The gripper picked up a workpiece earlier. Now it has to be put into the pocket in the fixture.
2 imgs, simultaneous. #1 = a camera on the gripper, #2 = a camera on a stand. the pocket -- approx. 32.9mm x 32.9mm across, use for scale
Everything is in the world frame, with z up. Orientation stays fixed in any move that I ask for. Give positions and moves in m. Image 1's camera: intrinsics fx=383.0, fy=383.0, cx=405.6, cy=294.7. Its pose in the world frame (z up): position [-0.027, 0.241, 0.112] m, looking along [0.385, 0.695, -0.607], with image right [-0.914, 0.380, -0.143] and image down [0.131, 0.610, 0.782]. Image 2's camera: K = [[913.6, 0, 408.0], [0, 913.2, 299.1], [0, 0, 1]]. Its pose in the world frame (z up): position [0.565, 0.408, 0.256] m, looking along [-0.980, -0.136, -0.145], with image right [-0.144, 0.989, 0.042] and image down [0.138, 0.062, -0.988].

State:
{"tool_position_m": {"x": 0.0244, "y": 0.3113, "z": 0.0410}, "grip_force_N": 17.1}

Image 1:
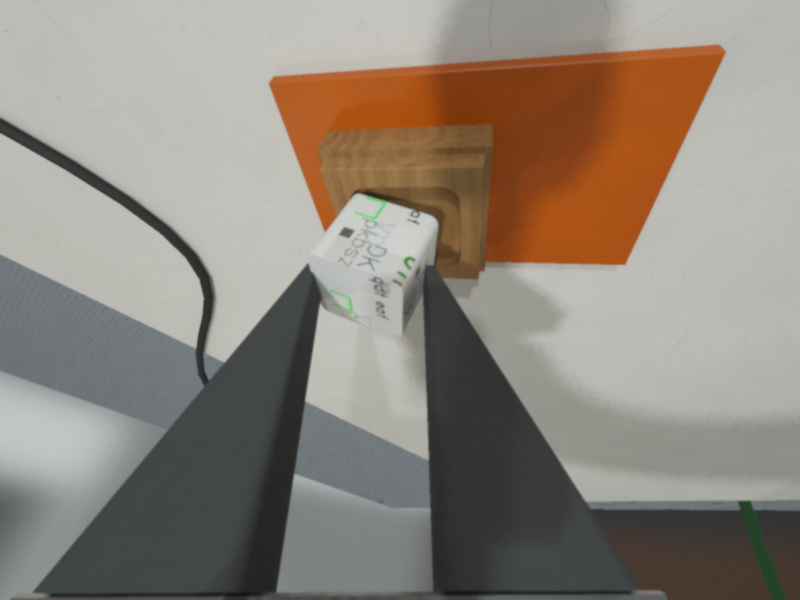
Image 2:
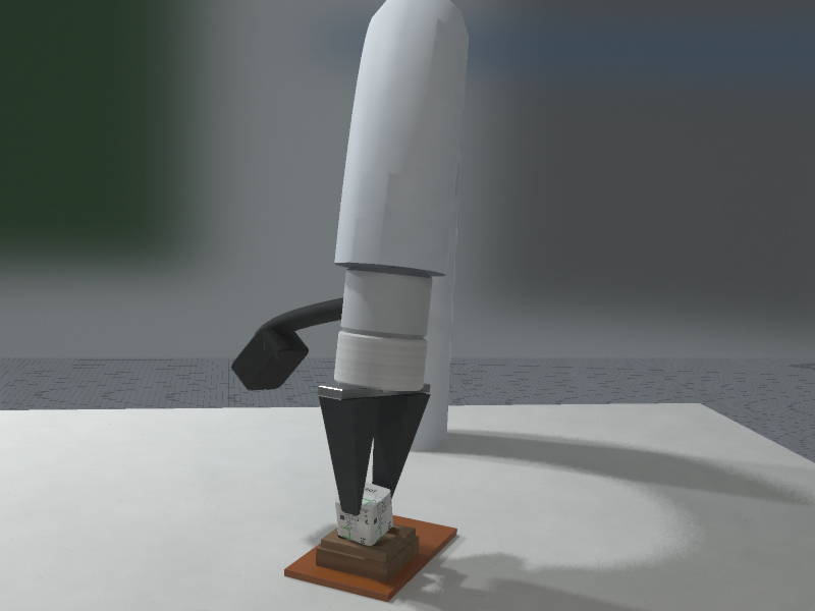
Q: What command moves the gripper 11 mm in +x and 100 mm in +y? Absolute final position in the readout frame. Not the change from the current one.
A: {"x": 0.0354, "y": 0.4113, "z": 0.0410}
